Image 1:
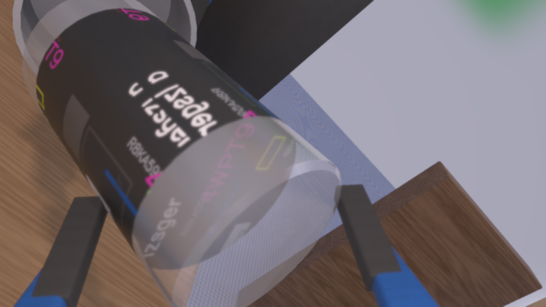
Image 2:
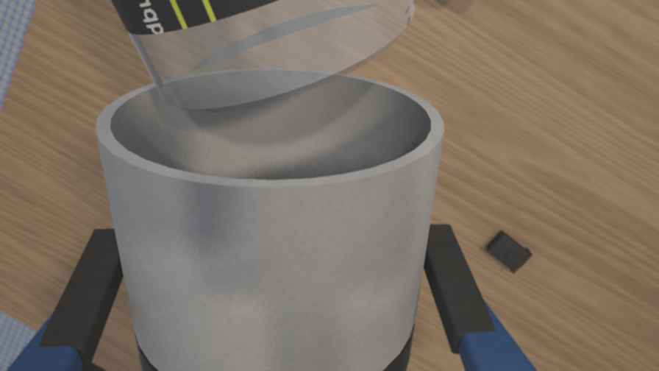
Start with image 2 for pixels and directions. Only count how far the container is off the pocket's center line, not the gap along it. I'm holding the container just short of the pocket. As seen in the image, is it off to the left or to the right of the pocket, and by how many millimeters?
To the right, 2.8 mm

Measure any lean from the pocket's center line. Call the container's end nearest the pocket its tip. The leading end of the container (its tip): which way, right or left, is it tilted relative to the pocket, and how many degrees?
Right, 19°

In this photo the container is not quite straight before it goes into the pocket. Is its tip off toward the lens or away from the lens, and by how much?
Away from the lens, 4°

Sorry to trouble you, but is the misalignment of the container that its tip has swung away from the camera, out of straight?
Yes

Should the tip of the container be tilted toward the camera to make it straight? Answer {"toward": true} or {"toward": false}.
{"toward": true}

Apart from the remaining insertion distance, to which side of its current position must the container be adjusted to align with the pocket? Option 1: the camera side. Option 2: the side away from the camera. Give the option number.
1

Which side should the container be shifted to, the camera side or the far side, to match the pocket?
The camera side, 9.9 mm.
